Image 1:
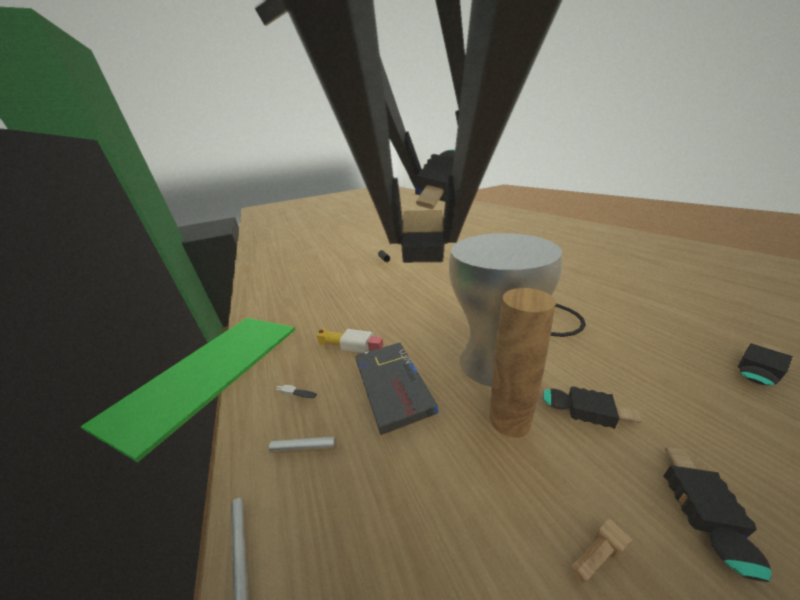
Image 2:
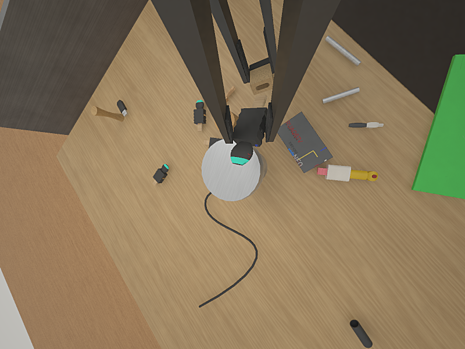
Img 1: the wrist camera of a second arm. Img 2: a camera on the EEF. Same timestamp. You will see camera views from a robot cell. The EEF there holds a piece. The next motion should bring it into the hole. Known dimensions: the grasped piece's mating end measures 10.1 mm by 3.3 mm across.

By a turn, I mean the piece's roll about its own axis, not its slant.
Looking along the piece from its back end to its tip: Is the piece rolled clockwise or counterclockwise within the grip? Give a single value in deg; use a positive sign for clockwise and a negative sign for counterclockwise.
-24.0

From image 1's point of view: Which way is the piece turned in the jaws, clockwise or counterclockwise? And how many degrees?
Clockwise, 24.0 deg

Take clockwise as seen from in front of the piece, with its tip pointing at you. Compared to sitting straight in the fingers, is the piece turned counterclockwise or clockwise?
Clockwise
